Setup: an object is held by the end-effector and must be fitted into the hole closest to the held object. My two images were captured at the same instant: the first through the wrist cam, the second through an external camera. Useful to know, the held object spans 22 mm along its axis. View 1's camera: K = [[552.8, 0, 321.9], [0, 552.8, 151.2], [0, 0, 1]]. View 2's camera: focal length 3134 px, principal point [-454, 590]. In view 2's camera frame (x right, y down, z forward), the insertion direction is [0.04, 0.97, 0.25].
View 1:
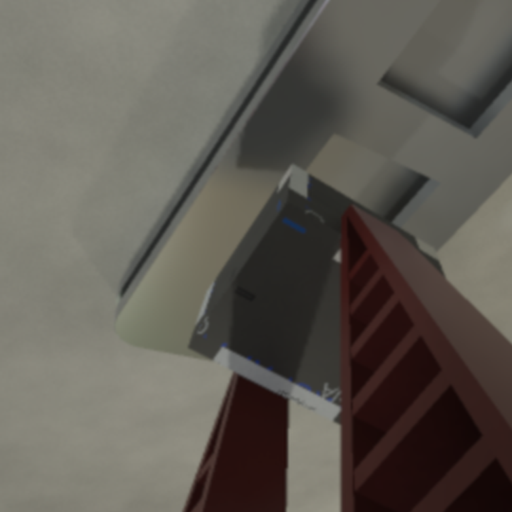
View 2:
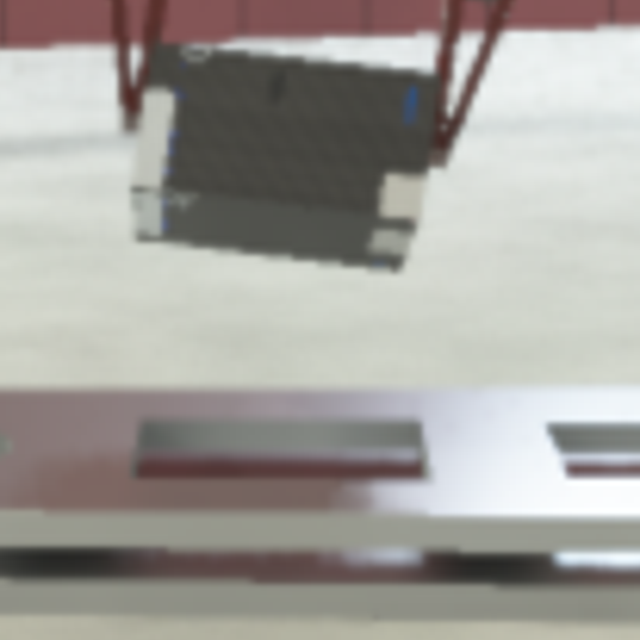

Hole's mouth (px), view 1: [349, 209]
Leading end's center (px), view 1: [319, 270]
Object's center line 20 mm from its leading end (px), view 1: [318, 318]
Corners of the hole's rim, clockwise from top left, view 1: [334, 133], [441, 183], [362, 270], [256, 236]
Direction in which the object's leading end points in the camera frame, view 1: [0.00, -0.33, 0.95]
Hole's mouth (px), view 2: [279, 447]
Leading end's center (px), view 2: [269, 230]
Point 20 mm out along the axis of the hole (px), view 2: [281, 314]
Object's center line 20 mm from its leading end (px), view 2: [289, 101]
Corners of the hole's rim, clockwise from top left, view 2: [140, 418], [419, 419], [433, 480], [129, 478]
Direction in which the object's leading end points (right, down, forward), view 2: [-0.16, 0.99, -0.05]
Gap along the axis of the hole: 29.6 mm
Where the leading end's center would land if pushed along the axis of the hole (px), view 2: [267, 422]
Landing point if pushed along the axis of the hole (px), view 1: [297, 194]

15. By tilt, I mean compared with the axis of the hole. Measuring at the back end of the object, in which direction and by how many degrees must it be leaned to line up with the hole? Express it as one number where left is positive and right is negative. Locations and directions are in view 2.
+7.4°

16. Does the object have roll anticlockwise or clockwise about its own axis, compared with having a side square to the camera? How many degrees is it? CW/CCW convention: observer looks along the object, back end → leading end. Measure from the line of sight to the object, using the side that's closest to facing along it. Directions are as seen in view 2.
0.0°

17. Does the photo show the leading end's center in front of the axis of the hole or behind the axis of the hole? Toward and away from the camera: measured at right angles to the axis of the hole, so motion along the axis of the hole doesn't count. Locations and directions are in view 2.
Behind

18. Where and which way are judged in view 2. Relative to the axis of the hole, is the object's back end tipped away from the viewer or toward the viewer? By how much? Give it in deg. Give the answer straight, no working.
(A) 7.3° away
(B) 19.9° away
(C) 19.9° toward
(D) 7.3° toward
B

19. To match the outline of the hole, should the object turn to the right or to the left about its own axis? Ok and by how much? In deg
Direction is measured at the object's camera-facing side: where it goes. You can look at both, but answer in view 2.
0.0°

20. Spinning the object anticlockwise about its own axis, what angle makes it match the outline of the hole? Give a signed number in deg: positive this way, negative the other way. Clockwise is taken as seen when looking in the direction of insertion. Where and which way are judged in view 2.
0.0
